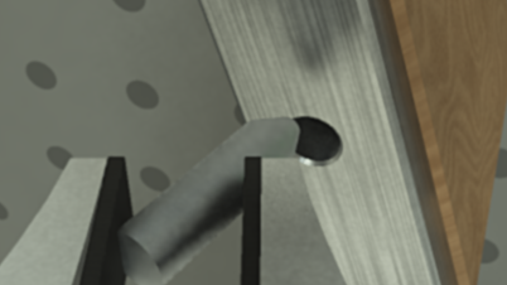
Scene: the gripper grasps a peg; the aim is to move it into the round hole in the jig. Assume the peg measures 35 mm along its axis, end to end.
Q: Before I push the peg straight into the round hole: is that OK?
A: No. Swing the peg's tail end 18° right and 6° towards the camera, pivoting on its tip. Move the peg 4.4 mm right and 8.7 mm away from the camera. Then push it straight in.
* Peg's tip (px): [289, 126]
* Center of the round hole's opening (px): [311, 141]
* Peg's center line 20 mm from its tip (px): [209, 197]
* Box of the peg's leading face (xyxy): [280, 116, 299, 136]
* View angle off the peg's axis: 52°
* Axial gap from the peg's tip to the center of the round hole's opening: 8.1 mm
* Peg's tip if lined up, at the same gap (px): [298, 172]
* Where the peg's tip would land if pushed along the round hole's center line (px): [303, 97]
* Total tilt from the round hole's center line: 19°
